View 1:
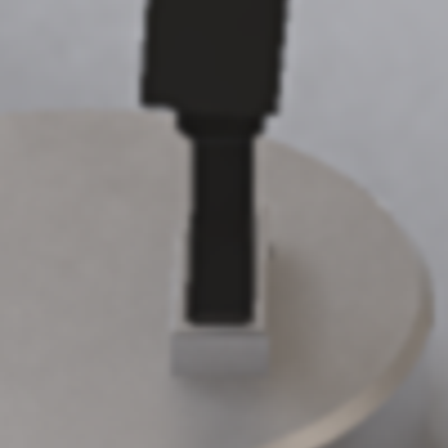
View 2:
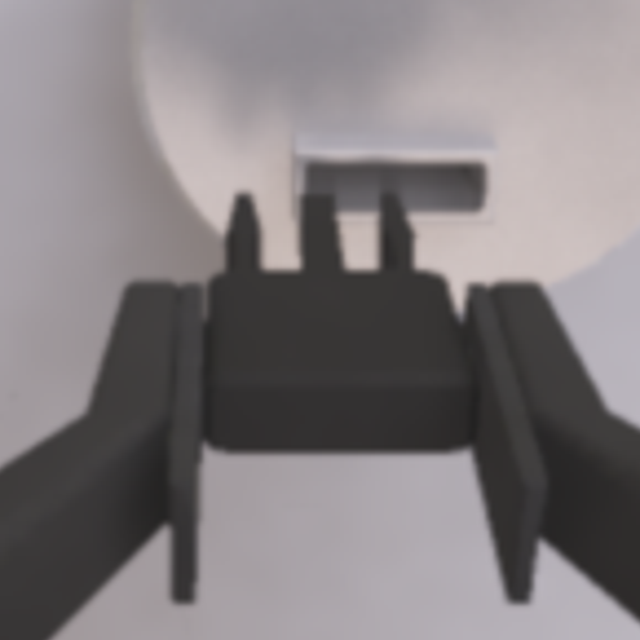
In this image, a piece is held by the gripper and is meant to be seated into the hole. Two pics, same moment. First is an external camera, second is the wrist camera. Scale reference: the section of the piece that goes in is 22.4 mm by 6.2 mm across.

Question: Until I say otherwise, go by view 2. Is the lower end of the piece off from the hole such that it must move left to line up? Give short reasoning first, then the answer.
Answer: Tip at (315, 215), hole at (395, 187)
Gap along the axis ≈ 7.2 mm
Pushed straight in, it lands at (312, 190)
Its miss has a component of 81.8 px left
Scale that way ≈ 7.74 px/mm
Offset = 81.8 / 7.74 = 10.6 mm
Final answer: no
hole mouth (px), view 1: (221, 266)
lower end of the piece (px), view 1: (223, 262)
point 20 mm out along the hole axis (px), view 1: (220, 106)
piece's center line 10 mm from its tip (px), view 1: (223, 180)
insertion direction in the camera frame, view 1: [-0.02, 0.83, 0.55]
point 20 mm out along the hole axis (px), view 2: (414, 260)
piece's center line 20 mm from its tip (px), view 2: (325, 295)
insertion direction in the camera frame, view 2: [0.00, -0.37, 0.93]
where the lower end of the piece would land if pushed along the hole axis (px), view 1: (223, 320)
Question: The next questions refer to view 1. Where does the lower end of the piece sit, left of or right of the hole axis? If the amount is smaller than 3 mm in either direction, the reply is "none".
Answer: none
